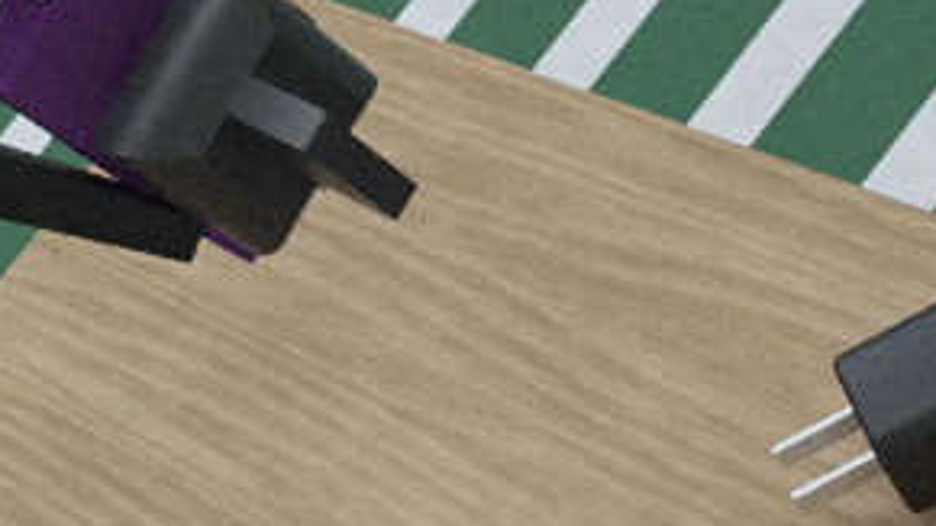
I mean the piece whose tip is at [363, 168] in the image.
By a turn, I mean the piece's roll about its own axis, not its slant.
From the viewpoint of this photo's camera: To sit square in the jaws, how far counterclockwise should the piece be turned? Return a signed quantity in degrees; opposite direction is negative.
14
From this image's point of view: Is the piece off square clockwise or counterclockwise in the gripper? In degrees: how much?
clockwise, 14°
